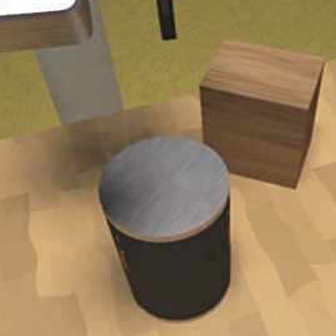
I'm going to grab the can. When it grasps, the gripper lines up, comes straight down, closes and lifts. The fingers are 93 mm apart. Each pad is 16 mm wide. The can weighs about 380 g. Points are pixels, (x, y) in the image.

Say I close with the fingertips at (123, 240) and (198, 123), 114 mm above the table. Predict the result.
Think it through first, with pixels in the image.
Way in: clear.
Between the pads: nothing. They close 4 mm short of it.
Answer: The fingers miss it, and close on air.
